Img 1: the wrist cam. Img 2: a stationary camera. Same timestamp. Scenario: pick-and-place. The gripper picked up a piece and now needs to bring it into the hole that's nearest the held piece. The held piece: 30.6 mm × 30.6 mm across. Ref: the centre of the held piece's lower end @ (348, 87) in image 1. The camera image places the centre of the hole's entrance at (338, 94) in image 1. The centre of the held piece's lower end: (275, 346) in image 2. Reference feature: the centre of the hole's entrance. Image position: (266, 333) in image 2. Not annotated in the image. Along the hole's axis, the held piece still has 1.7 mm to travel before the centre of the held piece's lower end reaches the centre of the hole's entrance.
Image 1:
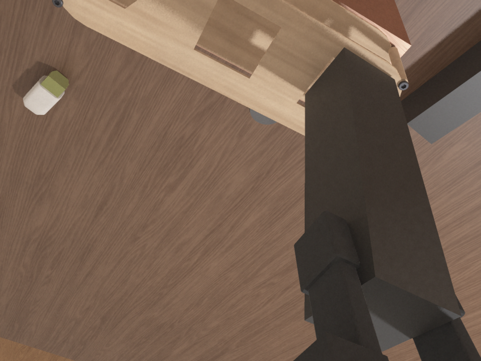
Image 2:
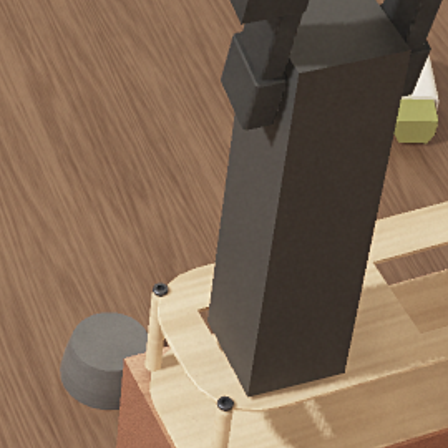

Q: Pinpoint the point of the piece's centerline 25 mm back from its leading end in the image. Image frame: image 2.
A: (285, 288)
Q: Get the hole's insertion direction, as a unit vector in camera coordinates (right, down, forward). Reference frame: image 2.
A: [-0.05, 0.73, 0.68]
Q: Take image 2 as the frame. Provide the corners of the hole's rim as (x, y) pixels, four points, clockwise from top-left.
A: (197, 309), (290, 284), (336, 357), (240, 385)
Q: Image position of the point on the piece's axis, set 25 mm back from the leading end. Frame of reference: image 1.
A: (352, 117)
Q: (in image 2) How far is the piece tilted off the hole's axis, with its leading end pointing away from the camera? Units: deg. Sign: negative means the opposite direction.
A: 0.0
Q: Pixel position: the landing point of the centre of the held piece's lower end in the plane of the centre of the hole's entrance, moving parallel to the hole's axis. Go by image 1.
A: (348, 85)
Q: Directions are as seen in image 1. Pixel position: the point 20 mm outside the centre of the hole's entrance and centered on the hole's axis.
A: (341, 118)
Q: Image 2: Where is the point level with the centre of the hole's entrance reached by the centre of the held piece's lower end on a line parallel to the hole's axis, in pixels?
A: (274, 350)
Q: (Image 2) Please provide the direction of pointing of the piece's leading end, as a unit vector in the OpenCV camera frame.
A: [-0.05, 0.73, 0.68]
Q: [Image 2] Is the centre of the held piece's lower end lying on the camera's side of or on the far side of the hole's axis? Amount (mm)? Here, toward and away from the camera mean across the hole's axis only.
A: 6.1 mm to the camera's side
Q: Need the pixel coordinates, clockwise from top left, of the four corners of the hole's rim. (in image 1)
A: (332, 56), (384, 86), (344, 128), (296, 103)
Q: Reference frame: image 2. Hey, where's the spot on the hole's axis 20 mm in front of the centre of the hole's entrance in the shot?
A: (273, 287)
